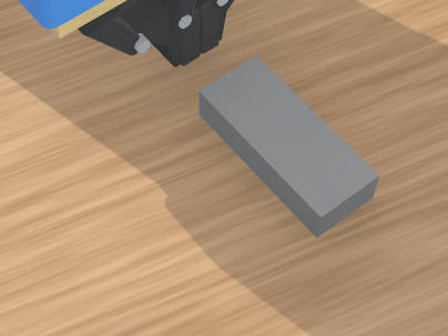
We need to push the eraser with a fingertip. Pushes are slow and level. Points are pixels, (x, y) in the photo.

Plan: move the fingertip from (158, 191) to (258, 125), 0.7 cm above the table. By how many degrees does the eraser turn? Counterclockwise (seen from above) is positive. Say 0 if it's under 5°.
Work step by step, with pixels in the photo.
In the photo, it goes mostly right.
The center of mass is at (285, 143).
The push's line passes above the center of mass.
Pushing right, above the center of mass, turns it clockwise.
Answer: -30
